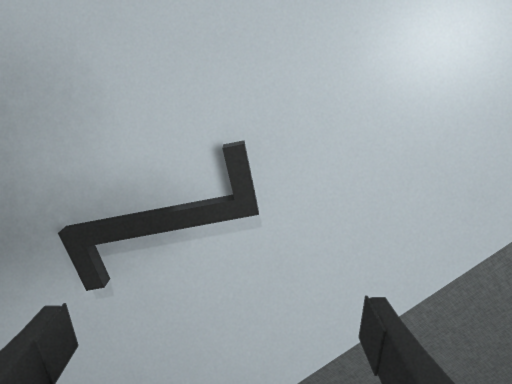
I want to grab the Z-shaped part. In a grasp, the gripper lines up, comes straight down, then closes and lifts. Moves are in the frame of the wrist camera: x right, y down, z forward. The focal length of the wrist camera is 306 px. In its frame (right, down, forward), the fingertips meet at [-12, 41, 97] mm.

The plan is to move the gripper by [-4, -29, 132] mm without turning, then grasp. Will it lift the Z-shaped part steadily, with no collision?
No
